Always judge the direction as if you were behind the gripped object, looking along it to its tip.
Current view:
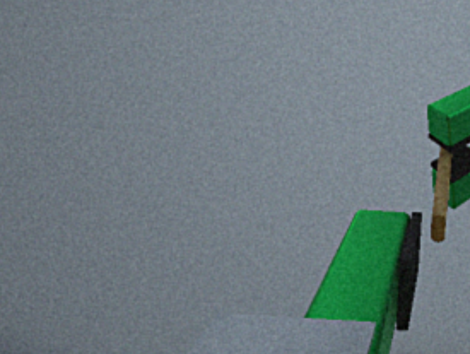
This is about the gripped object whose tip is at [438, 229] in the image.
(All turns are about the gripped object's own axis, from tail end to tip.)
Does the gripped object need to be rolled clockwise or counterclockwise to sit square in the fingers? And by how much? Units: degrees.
Clockwise, 5°
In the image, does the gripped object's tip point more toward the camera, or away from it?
Toward
